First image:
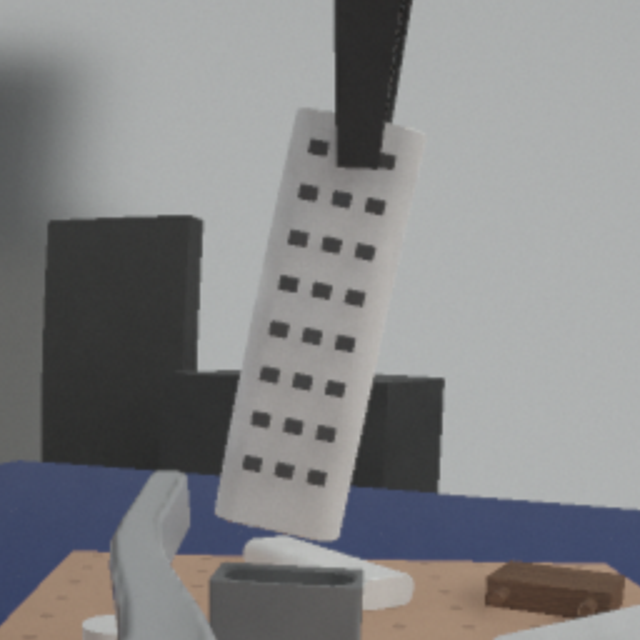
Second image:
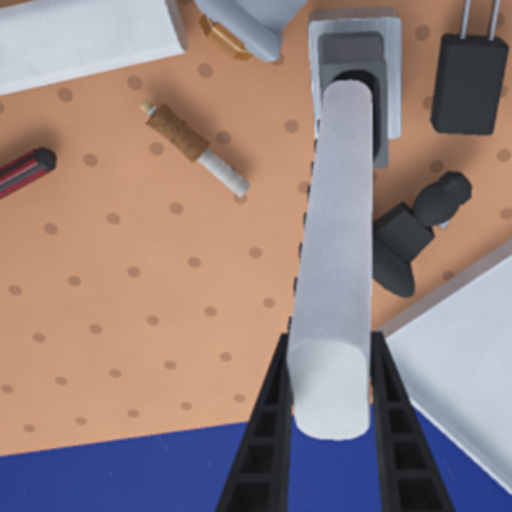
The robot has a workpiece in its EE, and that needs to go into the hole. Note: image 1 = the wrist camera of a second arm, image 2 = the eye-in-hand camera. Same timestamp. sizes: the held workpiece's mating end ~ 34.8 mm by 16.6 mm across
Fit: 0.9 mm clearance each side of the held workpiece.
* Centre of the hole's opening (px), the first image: x=288, y=574
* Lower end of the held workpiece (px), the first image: x=276, y=523
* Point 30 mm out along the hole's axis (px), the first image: x=292, y=469
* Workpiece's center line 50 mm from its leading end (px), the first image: x=313, y=345
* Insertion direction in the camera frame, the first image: [-0.05, 0.99, 0.15]
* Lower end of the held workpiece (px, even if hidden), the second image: x=348, y=124
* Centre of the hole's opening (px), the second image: x=356, y=118
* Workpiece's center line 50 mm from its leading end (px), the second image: x=342, y=213
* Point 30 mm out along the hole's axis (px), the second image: x=360, y=149
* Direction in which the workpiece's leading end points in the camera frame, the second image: [0.04, -0.61, 0.79]
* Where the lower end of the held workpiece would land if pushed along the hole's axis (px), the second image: x=347, y=110
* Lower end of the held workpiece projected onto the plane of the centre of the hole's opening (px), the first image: x=275, y=576
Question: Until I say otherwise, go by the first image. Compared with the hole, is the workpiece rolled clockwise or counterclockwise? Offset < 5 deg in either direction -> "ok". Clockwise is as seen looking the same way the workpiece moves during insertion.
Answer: ok
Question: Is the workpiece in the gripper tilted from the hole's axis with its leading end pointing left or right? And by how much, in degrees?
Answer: Left, 9 deg
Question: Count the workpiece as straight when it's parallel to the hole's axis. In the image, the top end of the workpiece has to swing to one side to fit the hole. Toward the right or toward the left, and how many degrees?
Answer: Toward the left, 9°
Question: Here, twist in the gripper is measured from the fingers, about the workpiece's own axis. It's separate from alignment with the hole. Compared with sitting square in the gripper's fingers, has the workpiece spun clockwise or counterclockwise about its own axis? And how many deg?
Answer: Counterclockwise, 2 deg
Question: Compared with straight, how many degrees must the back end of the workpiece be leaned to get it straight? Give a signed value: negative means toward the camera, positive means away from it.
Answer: +5°
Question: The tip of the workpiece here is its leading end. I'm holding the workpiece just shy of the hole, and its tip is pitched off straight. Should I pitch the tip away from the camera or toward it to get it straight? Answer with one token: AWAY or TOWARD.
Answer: TOWARD
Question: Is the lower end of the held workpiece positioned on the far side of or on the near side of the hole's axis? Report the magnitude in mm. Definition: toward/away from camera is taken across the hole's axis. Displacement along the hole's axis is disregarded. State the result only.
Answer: Near side, 3 mm
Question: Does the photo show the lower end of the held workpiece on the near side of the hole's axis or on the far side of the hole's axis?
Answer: Near side
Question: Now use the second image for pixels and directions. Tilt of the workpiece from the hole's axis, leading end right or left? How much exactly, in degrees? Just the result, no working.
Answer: Right, 5 deg
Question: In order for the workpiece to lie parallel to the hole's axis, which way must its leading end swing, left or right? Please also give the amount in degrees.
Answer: Left, 5 deg
